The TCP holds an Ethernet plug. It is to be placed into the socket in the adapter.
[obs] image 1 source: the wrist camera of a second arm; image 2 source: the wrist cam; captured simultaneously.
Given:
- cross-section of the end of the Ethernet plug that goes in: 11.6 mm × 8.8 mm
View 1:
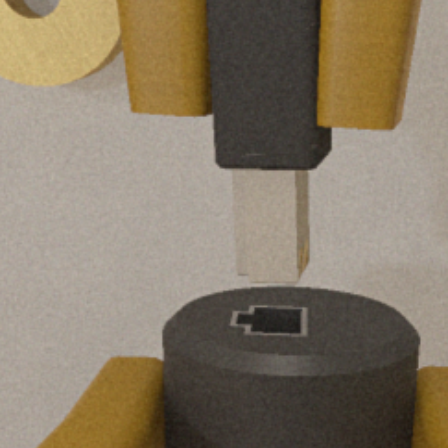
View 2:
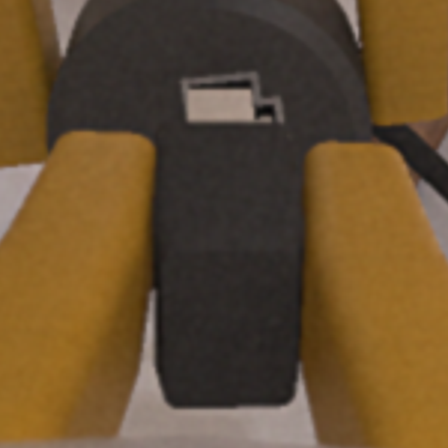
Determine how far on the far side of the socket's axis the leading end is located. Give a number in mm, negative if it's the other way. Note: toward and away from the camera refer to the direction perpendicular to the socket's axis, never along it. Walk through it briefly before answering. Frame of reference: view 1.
View 1: leading end at (280, 272), socket at (277, 320)
View 2: leading end at (219, 139), socket at (227, 131)
Let g be the gap along the axis, d the offset away from view 1's camera, and s the offset to the right in view 1
s ≈ 0.3 mm
In view 1 it looks 6.5 mm out along the axis: 0.95 g + 0.3 d = 6.5
In view 2 it looks 0.9 mm out along the axis: 0.4 g + 0.9 d + 0.19 s = 0.9
Solving: g = 7.6 mm, d = -2.4 mm
Final answer: -2.4
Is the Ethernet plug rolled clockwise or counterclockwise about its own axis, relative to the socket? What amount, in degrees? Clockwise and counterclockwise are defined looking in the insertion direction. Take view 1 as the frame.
Clockwise, 8°
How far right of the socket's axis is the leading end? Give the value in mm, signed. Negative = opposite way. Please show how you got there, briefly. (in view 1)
Leading end at (280, 272), socket at (277, 320)
Gap along the axis ≈ 7.6 mm
Pushed straight in, it lands at (279, 325)
Its miss has a component of 1.9 px right
Scale that way ≈ 7.12 px/mm
Offset = 1.9 / 7.12 = 0.3 mm
Final answer: 0.3
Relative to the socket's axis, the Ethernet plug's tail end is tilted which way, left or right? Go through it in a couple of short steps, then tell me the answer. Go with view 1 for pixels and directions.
Leading end at (280, 272)
30 mm back along its center line: (273, 37)
If it were straight, that would be at (285, 37)
The difference has a component of 12.1 px left
At about 8.04 px/mm, that's 12.1 / 8.04 = 1.5 mm
Its tail end leans asin(1.5 / 30) = 3° that way, so its leading end points right
Final answer: Left
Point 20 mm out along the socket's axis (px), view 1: (280, 177)
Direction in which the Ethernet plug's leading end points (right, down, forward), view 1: [-0.01, 0.93, 0.37]
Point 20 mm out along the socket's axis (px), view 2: (222, 210)
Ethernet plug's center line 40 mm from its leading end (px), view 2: (230, 328)
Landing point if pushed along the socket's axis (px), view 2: (221, 112)
